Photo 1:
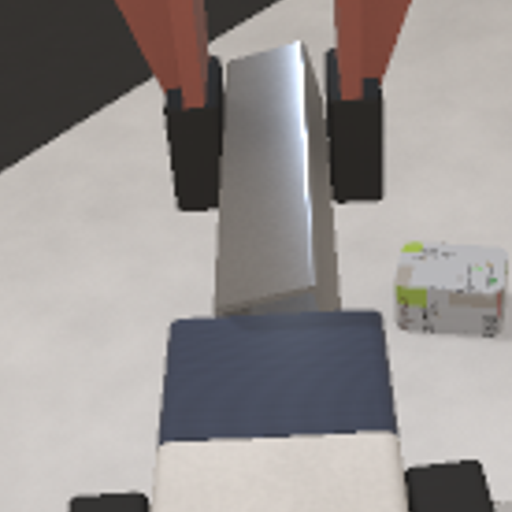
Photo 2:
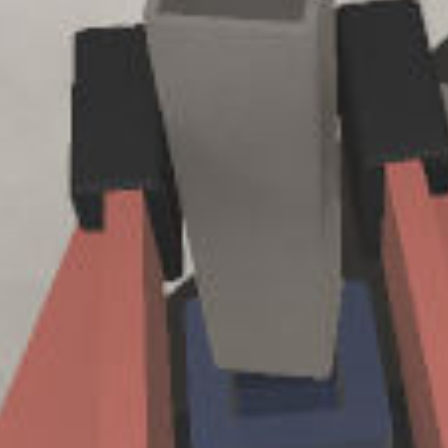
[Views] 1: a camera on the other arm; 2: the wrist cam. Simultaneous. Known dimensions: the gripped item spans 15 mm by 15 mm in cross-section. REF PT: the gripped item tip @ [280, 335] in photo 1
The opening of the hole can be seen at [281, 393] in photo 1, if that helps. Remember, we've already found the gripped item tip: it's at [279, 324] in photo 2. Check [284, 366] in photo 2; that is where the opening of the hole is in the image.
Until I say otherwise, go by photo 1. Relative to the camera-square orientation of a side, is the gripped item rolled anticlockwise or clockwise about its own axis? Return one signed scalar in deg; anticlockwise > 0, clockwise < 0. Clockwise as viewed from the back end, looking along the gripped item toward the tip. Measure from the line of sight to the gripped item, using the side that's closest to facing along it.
-16
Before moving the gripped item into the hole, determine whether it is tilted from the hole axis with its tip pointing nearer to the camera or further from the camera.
Further
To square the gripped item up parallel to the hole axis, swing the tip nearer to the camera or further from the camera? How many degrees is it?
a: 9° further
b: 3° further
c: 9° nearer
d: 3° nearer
d
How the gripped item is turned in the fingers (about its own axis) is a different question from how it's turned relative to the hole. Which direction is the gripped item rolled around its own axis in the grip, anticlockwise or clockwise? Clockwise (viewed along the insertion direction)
Clockwise
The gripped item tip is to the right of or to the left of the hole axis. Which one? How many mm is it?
0 mm
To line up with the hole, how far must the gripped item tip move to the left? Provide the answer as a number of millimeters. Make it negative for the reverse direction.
0
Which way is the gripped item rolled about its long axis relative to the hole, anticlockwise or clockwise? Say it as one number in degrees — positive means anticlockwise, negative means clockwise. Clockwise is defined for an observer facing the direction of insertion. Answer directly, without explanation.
-13
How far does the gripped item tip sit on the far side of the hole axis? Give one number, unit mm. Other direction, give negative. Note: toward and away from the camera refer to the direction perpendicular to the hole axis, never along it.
0
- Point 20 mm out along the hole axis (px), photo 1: [279, 298]
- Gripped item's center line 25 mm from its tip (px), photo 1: [278, 224]
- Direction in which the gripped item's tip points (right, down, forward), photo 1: [0.03, 0.58, -0.82]
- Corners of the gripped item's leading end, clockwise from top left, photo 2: [231, 271], [343, 280], [330, 379], [212, 367]
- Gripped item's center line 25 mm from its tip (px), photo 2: [268, 224]
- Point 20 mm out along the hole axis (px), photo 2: [275, 291]
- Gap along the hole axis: 12 mm
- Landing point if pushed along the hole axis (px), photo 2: [284, 366]
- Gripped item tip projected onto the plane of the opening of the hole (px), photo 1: [281, 393]
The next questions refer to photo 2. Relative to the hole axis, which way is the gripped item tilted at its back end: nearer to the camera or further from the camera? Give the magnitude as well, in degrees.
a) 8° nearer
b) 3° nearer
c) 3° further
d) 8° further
b
